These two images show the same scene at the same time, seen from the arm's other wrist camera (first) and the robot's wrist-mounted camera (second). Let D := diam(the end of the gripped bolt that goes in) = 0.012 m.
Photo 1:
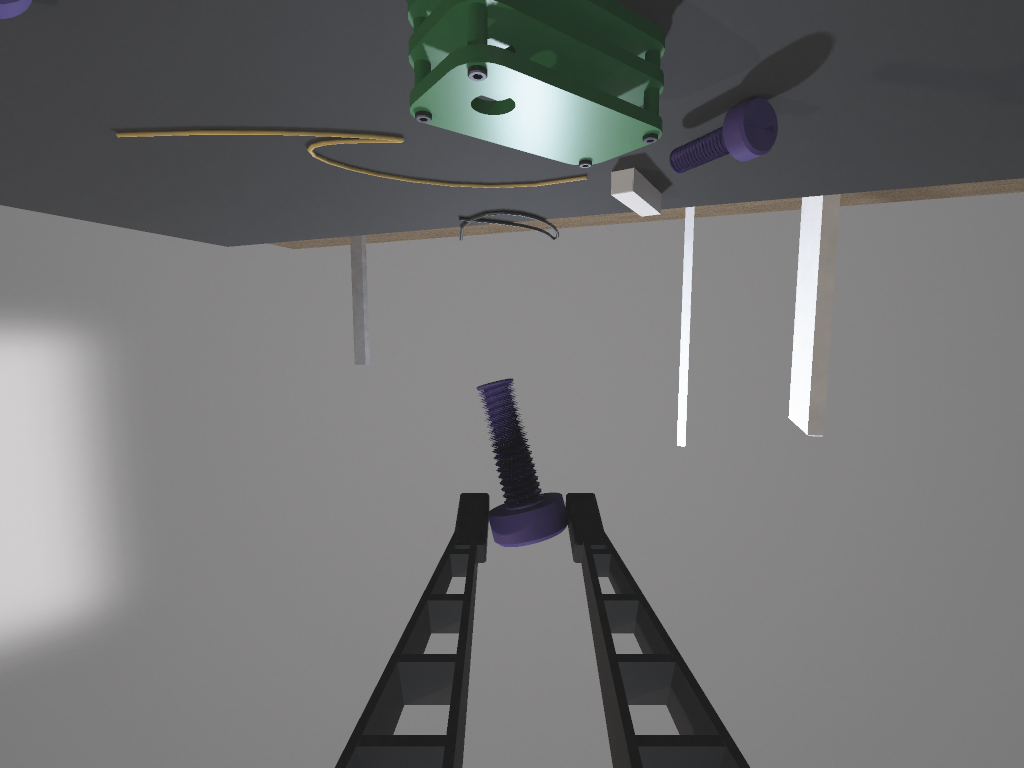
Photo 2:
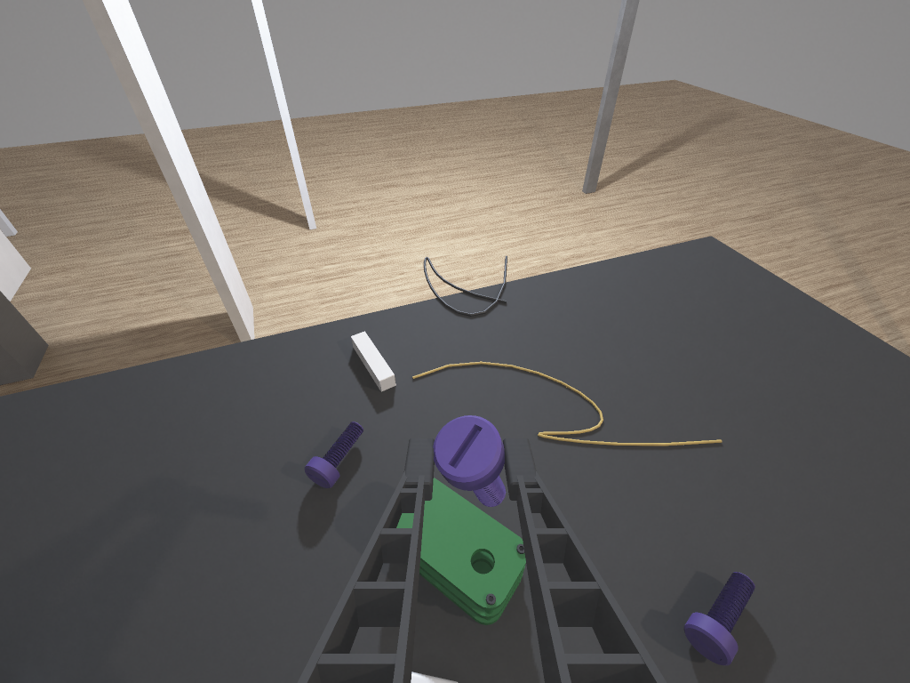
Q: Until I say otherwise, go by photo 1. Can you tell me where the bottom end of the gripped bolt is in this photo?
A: (494, 382)
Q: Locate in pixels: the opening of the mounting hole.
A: (493, 105)
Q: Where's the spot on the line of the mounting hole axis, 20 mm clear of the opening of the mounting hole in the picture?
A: (493, 176)
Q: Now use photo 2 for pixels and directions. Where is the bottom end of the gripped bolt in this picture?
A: (491, 492)
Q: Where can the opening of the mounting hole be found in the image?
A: (482, 560)
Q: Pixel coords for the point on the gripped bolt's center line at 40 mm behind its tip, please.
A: (469, 453)
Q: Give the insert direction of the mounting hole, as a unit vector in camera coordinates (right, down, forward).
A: [0.00, 0.73, 0.68]
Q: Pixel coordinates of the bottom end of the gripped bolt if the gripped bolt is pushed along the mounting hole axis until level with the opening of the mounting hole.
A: (482, 567)
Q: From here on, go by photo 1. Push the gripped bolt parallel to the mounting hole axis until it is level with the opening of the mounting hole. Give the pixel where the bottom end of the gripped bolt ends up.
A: (493, 99)
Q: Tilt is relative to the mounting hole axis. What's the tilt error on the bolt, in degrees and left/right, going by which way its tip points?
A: 14° left
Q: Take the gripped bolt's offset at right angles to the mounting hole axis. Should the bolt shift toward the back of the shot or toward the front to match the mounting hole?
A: Toward the back
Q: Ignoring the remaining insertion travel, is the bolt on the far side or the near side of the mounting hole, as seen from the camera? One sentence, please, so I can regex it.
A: It is on the near side.
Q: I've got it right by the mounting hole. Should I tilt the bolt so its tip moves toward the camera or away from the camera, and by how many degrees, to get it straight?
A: Tip toward the camera, 10°
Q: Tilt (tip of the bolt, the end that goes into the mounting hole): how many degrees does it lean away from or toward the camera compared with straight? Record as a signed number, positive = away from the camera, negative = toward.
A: 10°
